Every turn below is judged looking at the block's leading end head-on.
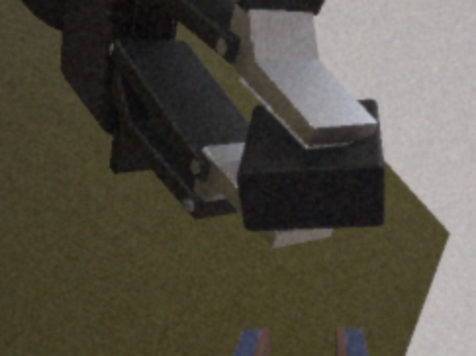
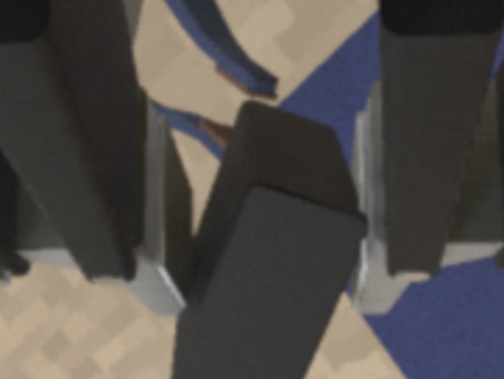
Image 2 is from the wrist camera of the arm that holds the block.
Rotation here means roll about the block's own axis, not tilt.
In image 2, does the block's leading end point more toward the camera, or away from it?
away
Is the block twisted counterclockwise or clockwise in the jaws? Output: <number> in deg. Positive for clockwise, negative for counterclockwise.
-22
